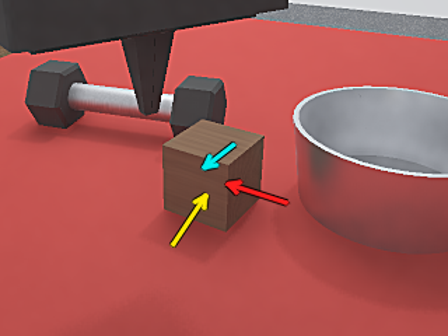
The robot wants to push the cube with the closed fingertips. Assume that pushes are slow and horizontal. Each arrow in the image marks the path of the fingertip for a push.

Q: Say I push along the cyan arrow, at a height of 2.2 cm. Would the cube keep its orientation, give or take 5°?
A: No.
